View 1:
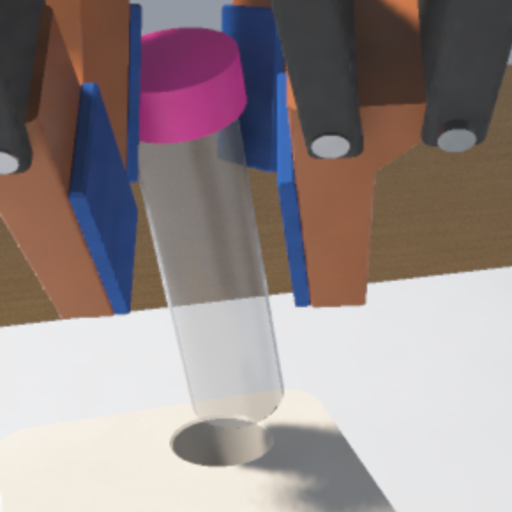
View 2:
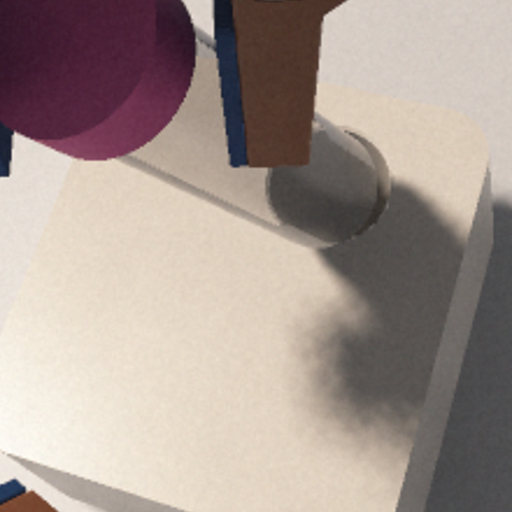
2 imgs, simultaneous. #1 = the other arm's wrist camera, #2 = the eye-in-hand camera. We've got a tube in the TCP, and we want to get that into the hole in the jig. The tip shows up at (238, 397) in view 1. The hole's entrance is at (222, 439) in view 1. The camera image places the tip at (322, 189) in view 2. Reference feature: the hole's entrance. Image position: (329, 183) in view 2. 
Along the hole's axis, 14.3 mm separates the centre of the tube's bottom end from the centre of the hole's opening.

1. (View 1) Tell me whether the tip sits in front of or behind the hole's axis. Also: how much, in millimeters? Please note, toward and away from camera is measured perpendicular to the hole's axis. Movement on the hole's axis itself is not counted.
6.2 mm in front
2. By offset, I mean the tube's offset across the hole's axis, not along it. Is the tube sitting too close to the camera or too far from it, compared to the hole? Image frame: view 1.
Too close
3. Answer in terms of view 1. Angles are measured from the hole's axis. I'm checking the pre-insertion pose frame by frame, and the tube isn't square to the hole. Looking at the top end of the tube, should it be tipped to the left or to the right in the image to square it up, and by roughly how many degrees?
To the right, about 7°
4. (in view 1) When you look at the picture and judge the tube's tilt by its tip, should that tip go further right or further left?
The tip should go further left.
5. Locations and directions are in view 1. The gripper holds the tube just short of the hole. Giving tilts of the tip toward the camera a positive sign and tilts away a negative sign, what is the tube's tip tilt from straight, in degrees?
-15°
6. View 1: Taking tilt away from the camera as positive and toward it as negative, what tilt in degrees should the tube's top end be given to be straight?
+15°
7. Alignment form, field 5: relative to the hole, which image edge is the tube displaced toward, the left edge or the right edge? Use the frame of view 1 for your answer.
Right edge
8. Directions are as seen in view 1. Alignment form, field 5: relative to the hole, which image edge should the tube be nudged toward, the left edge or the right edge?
Left edge
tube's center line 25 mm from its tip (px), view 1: (221, 314)
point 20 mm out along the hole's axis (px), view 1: (219, 364)
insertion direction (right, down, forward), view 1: [0.01, 0.95, 0.31]
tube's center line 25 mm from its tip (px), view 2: (267, 157)
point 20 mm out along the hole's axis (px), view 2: (315, 139)
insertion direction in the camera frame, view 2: [0.18, 0.49, 0.85]
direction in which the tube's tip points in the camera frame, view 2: [0.42, 0.31, 0.86]
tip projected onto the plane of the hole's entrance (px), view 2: (331, 218)
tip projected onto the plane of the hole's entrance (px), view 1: (239, 451)
